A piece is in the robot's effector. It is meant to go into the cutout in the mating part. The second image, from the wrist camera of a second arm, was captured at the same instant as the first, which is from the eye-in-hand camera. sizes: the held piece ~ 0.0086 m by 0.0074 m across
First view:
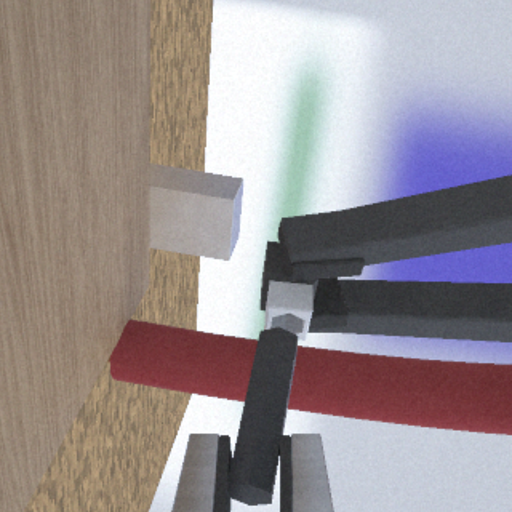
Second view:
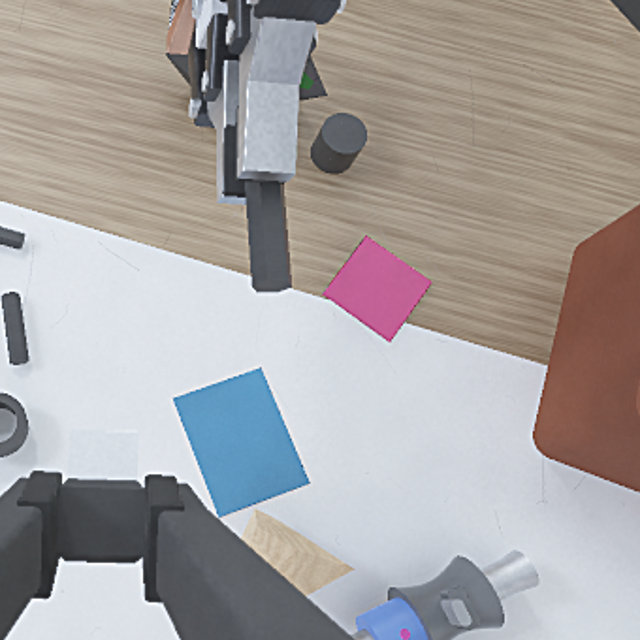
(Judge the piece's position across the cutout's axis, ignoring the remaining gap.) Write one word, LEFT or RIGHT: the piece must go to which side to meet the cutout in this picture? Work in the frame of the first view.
RIGHT

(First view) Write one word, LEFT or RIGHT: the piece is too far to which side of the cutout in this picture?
LEFT

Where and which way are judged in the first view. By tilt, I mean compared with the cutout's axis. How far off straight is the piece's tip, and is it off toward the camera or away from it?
2°, toward the camera

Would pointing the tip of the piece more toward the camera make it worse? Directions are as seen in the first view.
Yes

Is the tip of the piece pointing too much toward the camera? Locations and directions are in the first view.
Yes

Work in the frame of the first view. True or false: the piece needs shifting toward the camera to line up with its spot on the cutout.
False

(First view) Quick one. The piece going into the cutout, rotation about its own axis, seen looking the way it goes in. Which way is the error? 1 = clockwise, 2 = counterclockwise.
2

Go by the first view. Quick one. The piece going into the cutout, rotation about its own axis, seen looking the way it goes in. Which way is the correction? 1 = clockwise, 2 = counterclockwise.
1

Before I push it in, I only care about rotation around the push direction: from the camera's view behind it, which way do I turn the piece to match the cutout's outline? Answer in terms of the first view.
Clockwise

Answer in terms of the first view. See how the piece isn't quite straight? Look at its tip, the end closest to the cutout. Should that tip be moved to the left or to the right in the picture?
Left

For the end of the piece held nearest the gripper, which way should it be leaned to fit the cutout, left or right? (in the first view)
right

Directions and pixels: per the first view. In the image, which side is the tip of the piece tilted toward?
Right
